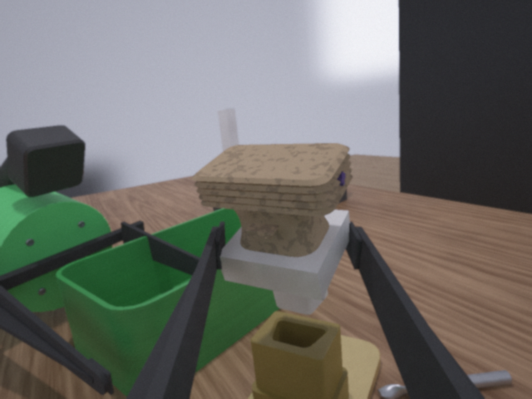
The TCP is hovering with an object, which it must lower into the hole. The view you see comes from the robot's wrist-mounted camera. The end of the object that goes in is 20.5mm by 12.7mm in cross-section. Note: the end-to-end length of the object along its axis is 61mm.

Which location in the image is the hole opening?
(295, 332)
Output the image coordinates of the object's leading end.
(299, 300)
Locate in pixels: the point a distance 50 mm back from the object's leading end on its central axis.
(274, 189)
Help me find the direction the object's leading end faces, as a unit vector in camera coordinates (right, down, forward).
[0.21, 0.85, 0.48]
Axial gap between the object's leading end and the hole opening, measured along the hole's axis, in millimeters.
15.2 mm
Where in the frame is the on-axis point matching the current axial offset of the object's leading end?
(292, 298)
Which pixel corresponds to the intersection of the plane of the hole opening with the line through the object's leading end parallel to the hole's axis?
(302, 333)
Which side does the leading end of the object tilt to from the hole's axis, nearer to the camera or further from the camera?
Further
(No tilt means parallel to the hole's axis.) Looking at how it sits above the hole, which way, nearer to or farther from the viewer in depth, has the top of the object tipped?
Toward the viewer
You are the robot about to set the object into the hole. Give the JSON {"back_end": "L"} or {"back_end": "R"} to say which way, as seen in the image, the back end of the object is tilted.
{"back_end": "L"}
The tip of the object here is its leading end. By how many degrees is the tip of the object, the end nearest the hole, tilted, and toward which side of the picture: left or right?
6° to the right
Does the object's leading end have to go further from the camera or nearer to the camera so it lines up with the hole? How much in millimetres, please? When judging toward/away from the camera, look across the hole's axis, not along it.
Further, 1.3 mm
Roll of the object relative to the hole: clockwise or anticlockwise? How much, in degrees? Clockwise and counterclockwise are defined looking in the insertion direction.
0°
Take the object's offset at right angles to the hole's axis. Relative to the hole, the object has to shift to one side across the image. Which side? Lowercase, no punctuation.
left
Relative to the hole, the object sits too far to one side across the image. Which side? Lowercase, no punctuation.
right
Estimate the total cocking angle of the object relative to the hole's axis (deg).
16°
